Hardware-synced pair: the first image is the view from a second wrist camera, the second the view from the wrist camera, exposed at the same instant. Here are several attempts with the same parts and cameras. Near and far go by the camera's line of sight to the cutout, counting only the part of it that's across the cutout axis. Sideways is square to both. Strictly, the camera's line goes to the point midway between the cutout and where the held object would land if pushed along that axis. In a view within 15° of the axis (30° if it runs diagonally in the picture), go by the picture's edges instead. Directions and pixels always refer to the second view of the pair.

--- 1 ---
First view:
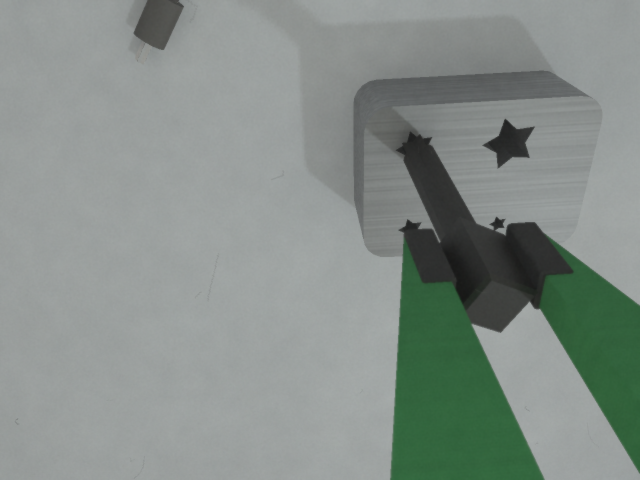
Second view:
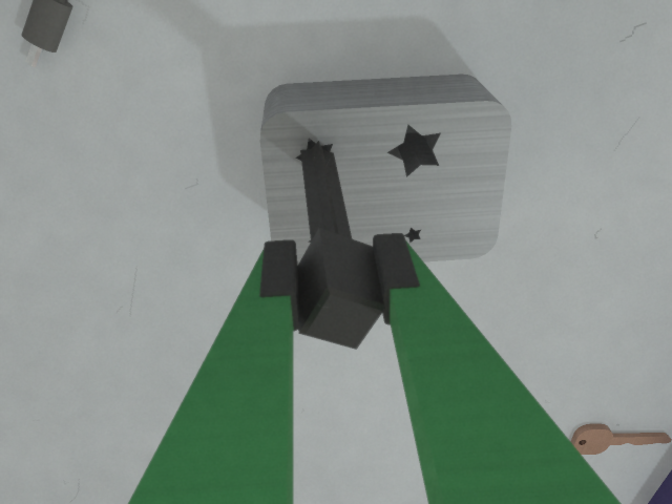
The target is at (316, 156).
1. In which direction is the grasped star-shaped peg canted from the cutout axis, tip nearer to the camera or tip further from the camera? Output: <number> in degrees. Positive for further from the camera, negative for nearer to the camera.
-5.7
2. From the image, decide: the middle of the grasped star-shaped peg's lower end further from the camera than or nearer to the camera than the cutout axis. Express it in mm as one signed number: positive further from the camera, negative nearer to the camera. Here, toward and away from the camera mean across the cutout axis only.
-0.4
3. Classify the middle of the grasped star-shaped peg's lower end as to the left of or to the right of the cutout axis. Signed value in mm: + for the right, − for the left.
0.0
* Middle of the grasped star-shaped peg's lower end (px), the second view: (316, 156)
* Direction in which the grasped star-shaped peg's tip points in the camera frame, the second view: [-0.10, -0.60, 0.79]

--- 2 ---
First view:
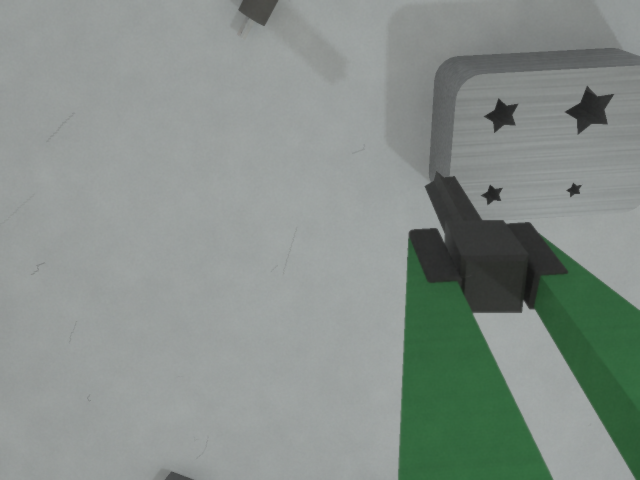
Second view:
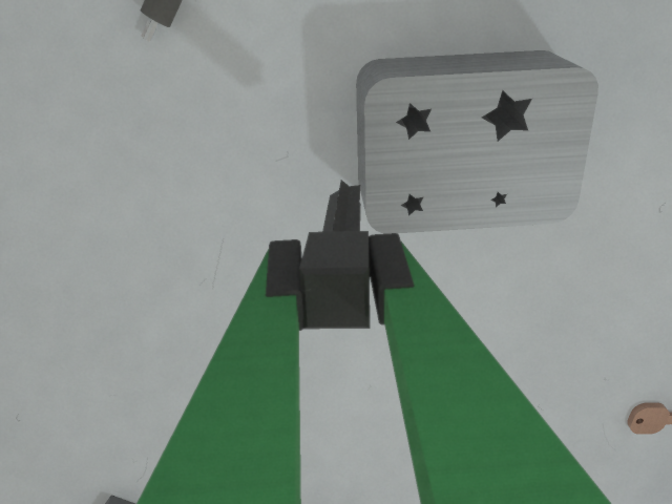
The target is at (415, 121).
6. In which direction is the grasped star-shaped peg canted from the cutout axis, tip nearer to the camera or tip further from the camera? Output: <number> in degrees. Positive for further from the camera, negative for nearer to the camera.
8.3
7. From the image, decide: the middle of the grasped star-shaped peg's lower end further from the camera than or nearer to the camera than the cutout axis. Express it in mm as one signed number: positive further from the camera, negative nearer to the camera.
8.8
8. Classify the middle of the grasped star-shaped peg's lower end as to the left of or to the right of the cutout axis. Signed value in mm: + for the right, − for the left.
-29.2
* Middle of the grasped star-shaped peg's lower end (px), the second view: (346, 194)
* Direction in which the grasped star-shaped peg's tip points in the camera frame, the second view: [0.05, -0.38, 0.92]

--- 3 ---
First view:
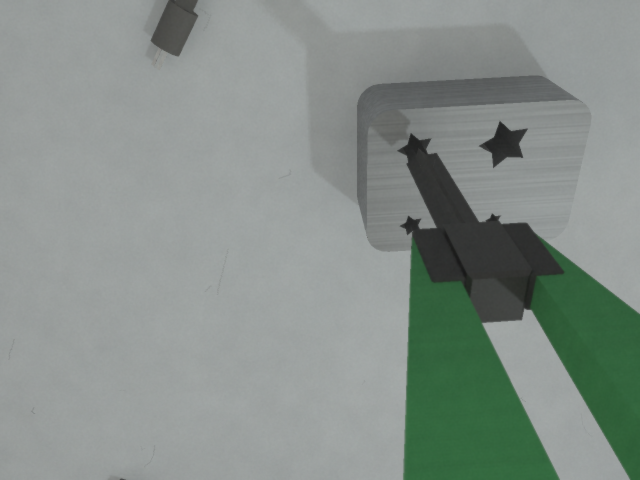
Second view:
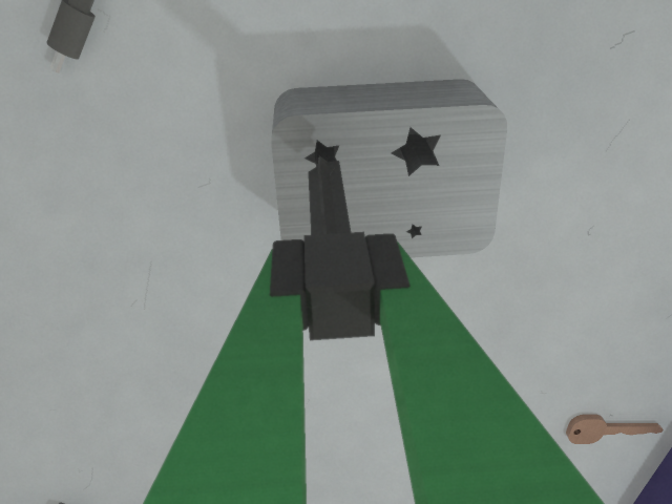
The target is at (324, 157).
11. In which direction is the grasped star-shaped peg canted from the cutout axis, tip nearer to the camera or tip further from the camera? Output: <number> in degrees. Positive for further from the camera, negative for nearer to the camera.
0.0
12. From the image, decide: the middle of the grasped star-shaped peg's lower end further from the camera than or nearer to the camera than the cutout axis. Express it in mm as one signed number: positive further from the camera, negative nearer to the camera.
0.0
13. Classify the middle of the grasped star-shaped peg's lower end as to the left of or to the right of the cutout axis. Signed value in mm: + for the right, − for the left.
0.0
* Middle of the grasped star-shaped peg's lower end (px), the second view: (325, 170)
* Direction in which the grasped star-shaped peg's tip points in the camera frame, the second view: [-0.06, -0.52, 0.85]

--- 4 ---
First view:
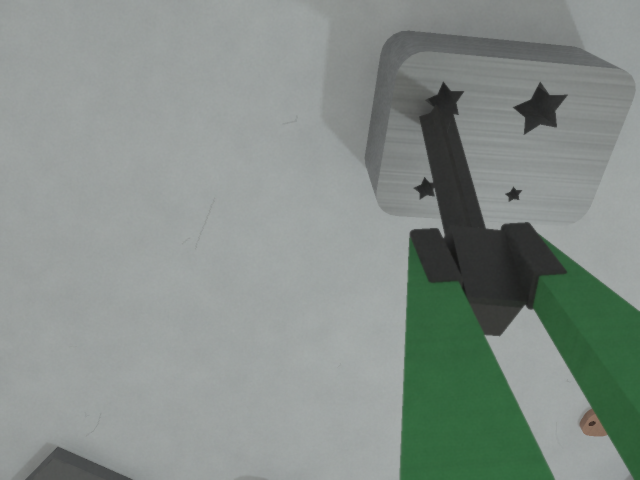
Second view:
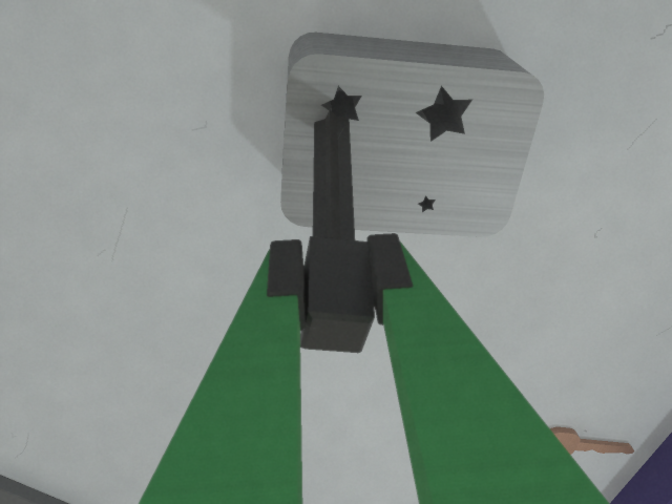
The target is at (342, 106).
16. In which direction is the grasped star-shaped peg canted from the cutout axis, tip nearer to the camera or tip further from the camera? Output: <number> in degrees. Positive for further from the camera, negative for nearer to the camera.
-16.9
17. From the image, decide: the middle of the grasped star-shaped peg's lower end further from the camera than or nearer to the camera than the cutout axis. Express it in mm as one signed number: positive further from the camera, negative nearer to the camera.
3.6
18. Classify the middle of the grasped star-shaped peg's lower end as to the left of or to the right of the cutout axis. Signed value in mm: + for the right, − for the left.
-4.1
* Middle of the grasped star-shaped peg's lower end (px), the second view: (332, 124)
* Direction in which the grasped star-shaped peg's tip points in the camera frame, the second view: [-0.02, -0.76, 0.65]
